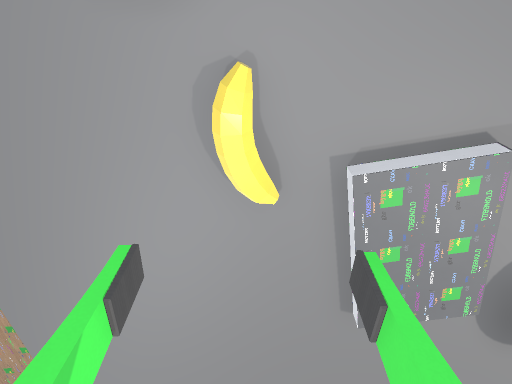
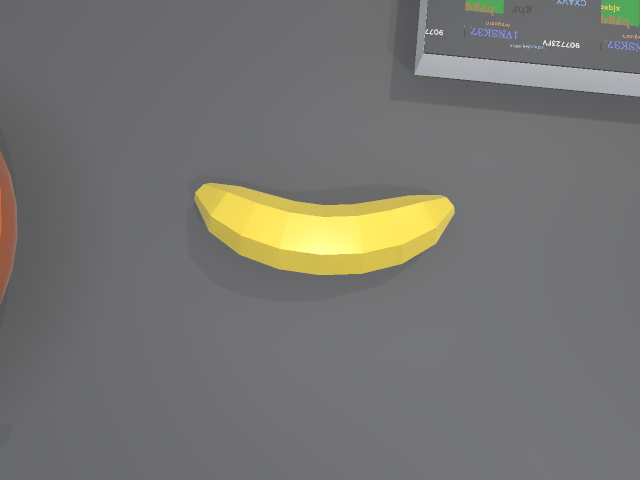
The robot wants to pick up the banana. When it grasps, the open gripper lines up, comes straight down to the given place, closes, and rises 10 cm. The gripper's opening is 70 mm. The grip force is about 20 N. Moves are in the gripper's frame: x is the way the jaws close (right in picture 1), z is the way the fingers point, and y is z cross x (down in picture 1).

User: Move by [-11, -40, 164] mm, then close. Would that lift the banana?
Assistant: No

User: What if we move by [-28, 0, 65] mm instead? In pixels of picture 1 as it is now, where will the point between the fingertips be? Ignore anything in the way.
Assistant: [194, 175]

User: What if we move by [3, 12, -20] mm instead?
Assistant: [257, 340]

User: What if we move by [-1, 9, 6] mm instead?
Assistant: [243, 271]

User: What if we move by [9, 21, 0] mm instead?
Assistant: [270, 308]
